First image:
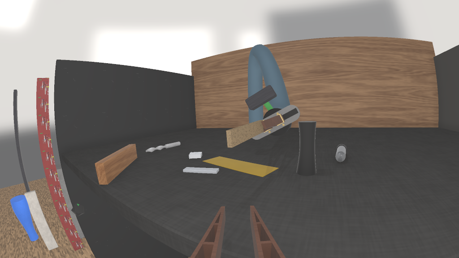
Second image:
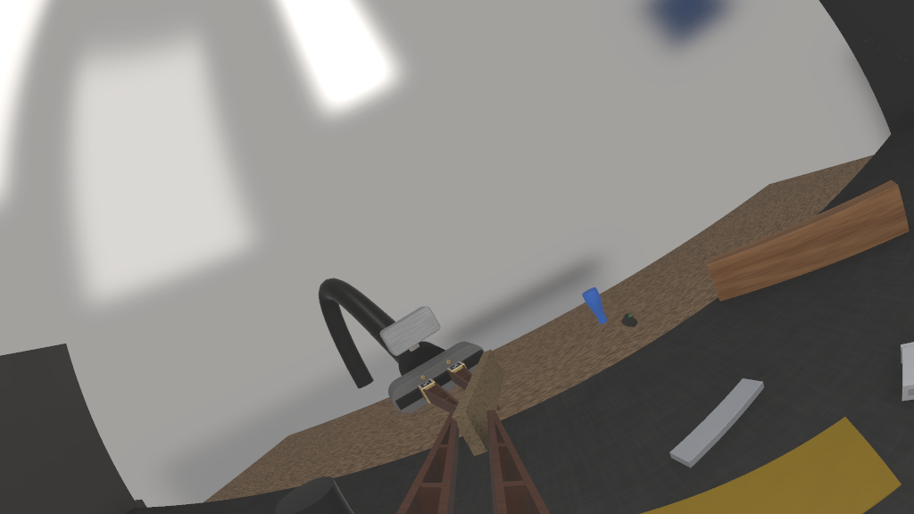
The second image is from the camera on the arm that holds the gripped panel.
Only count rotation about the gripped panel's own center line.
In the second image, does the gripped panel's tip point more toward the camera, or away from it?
Away
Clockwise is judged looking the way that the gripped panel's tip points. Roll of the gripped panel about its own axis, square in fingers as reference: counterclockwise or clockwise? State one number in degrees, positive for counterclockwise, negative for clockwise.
+26
